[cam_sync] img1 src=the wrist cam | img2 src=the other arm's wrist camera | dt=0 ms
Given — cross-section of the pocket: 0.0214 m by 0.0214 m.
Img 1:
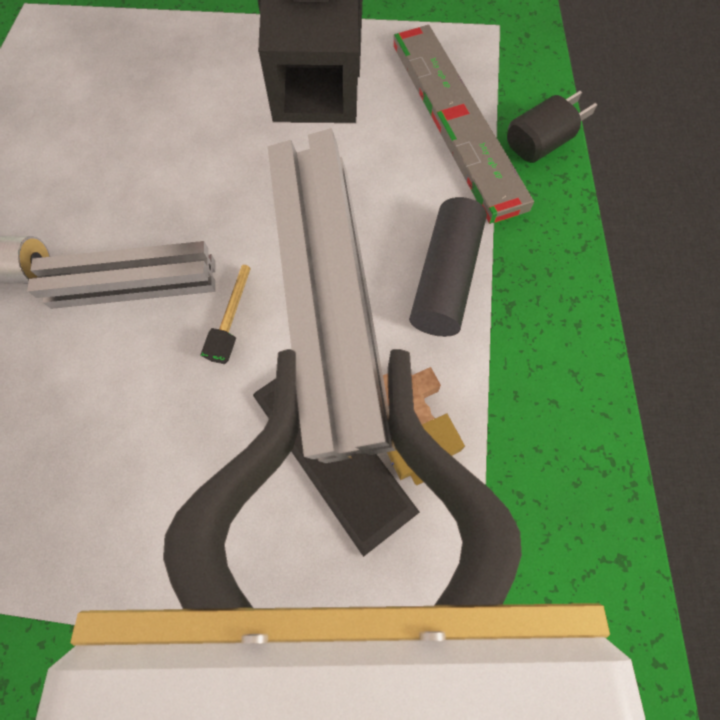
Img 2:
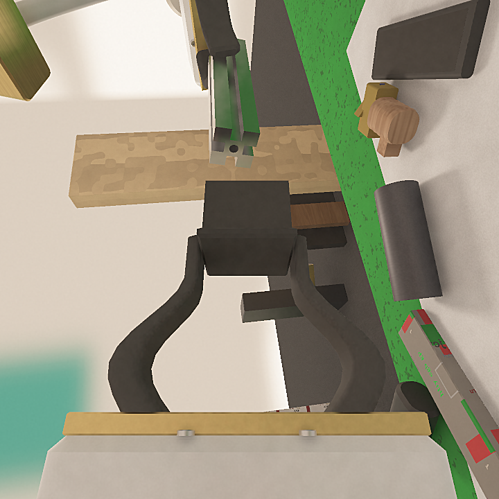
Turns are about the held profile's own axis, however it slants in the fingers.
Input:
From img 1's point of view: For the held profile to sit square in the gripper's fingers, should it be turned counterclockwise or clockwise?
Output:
clockwise

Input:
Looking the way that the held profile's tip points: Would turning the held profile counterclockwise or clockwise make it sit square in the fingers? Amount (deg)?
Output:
clockwise, 13°

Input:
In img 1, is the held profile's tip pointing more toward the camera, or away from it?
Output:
away

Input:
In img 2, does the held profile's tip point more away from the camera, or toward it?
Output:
toward

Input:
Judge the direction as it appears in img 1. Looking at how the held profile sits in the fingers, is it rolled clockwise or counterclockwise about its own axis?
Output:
counterclockwise
